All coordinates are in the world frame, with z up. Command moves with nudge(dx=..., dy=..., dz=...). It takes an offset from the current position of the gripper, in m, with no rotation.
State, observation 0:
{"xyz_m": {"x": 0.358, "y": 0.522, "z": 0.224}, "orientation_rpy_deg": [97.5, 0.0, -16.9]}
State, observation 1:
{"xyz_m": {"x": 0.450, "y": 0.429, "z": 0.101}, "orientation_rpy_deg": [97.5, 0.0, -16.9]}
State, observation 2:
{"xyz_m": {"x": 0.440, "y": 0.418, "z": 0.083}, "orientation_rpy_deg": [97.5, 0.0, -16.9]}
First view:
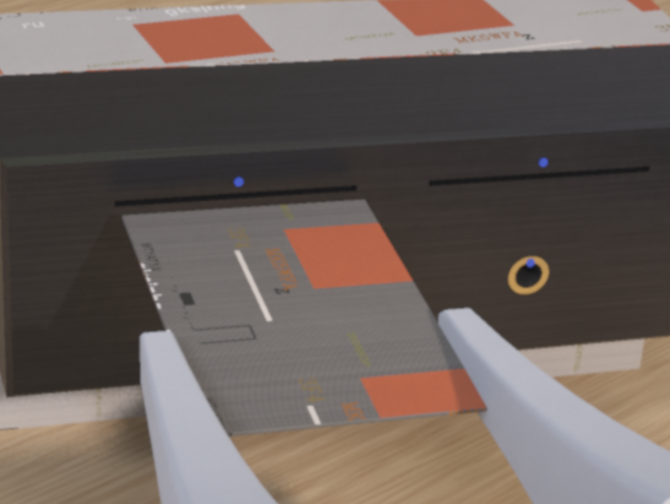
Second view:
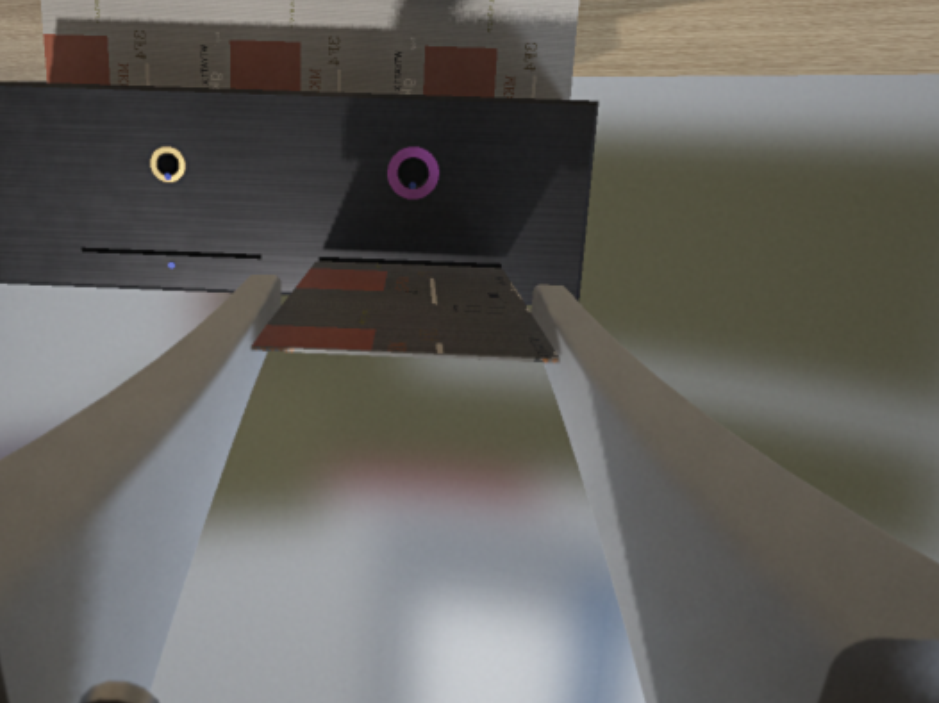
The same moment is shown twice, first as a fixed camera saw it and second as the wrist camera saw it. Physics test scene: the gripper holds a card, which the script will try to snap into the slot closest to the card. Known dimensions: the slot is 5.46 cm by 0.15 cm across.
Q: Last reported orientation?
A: [97.5, 0.0, -16.9]
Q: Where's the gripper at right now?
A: {"x": 0.440, "y": 0.418, "z": 0.083}
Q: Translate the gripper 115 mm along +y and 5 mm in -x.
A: nudge(dx=-0.005, dy=0.115, dz=0.000)
